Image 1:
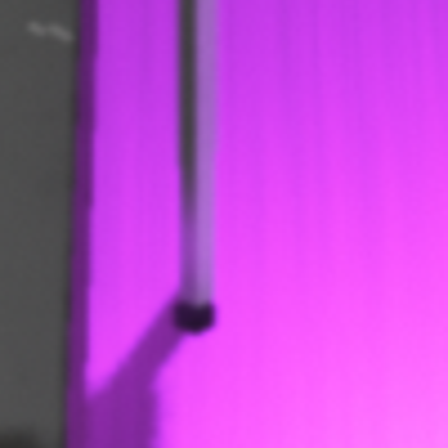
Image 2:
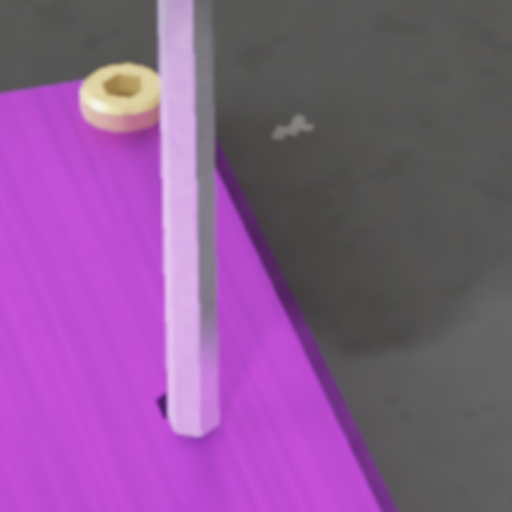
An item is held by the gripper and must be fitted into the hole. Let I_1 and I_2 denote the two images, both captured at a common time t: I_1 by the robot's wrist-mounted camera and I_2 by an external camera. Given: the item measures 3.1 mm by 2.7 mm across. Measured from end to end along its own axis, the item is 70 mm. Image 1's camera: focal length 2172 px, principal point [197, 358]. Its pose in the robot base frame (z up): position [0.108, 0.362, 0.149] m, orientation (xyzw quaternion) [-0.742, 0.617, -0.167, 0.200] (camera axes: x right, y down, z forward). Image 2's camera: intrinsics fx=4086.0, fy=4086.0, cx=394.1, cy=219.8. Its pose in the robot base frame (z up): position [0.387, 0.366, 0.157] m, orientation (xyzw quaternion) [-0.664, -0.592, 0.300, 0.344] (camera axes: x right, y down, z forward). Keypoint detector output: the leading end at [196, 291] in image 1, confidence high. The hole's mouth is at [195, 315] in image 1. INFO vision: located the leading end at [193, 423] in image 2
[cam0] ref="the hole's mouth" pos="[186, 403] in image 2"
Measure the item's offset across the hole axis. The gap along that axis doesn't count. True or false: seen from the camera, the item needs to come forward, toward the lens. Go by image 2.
False

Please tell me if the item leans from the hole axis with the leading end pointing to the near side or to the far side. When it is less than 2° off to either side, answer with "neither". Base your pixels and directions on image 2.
neither
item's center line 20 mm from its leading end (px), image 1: [197, 135]
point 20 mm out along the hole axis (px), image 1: [195, 166]
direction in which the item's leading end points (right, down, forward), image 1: [0.00, 0.52, 0.86]
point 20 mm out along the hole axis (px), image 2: [179, 129]
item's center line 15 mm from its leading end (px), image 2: [189, 221]
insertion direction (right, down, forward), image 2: [-0.01, 0.81, 0.58]
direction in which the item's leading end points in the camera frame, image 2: [-0.01, 0.80, 0.60]
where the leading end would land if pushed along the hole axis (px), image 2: [194, 425]
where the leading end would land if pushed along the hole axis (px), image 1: [196, 292]

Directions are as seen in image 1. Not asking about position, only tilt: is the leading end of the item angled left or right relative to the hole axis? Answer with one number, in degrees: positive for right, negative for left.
0.0

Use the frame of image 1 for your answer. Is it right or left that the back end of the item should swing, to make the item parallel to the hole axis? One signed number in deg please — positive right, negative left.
0.0
